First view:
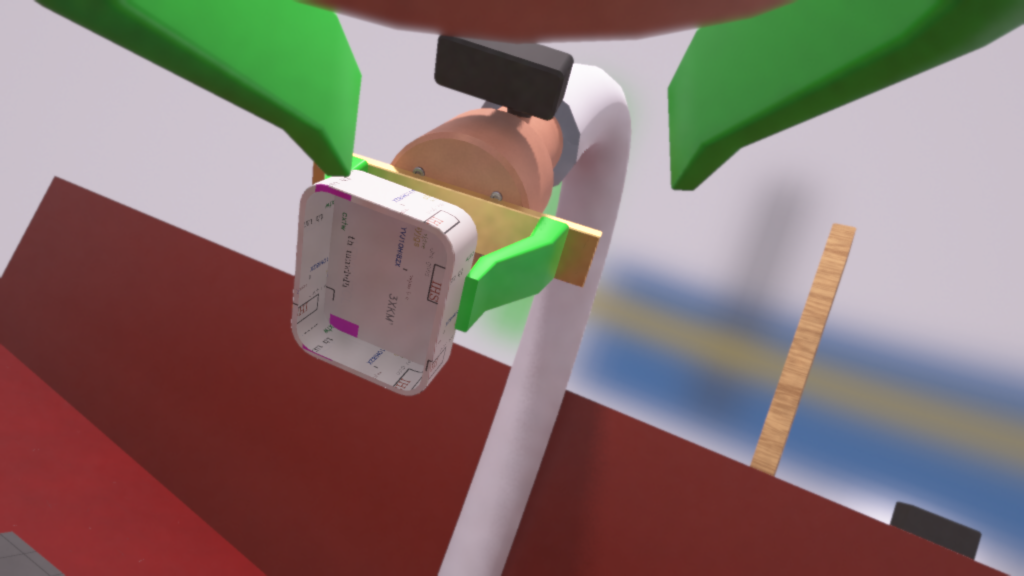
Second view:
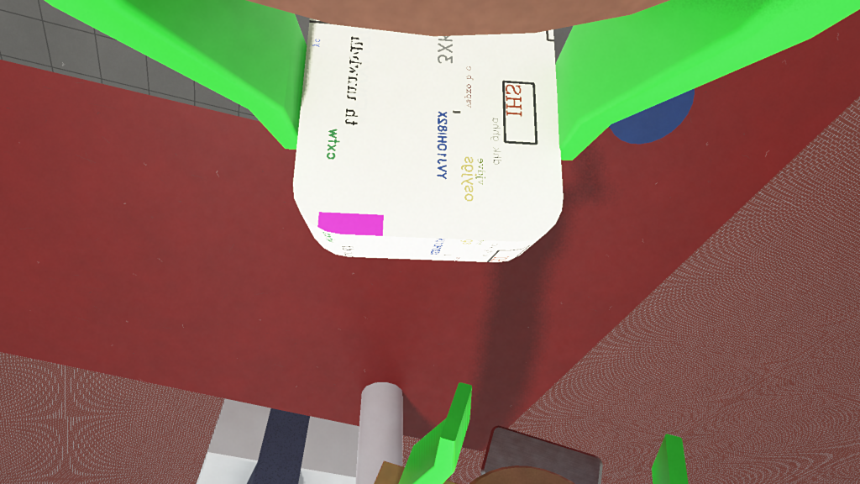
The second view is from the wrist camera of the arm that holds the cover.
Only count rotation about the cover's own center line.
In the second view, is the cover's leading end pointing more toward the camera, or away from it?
away

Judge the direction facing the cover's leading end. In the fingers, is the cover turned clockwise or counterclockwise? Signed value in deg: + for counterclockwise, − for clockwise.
-1
